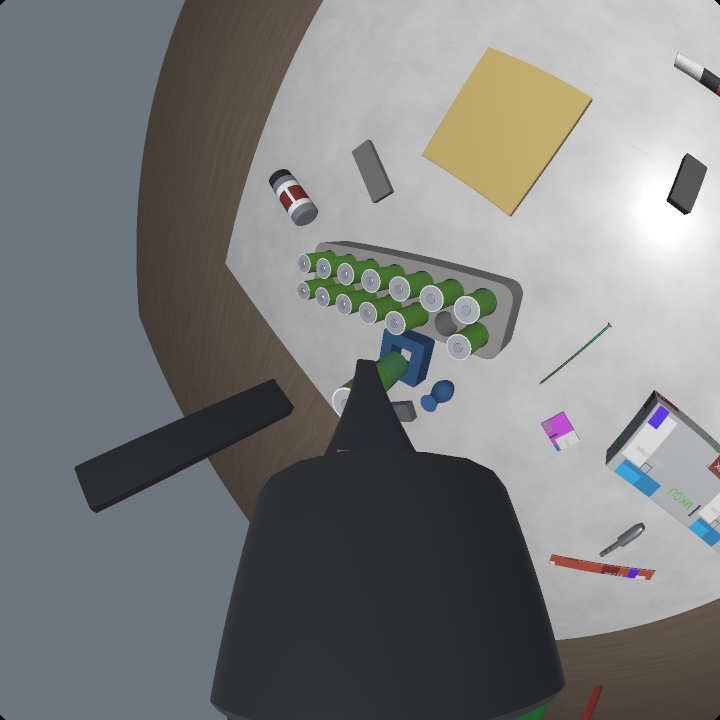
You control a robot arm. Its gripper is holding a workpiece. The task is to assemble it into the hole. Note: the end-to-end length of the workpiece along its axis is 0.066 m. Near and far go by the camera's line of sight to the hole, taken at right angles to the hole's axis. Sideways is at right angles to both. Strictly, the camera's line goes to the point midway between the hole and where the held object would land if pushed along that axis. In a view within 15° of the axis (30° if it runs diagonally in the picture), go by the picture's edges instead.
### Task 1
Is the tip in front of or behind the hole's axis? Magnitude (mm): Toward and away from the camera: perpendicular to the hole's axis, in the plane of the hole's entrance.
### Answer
behind, 16.5 mm

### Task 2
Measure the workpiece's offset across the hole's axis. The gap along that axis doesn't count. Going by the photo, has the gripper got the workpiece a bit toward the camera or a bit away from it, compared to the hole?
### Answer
A bit away from the camera, 16.5 mm.

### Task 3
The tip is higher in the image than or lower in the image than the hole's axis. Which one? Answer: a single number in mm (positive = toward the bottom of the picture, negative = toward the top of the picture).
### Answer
8.2

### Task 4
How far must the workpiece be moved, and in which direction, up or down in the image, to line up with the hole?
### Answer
8.2 mm up

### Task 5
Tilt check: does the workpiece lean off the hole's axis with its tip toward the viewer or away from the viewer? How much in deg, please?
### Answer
away, 13°

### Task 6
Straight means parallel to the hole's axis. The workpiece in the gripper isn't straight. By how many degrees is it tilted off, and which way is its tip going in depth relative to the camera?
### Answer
13°, tip away from the camera
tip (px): (394, 364)
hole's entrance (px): (445, 324)
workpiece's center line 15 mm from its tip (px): (386, 371)
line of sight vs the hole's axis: 29°
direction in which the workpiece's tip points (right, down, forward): [0.45, -0.30, 0.84]
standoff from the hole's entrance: 57.6 mm
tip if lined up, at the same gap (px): (406, 344)
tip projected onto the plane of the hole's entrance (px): (435, 341)
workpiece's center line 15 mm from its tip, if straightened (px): (381, 372)
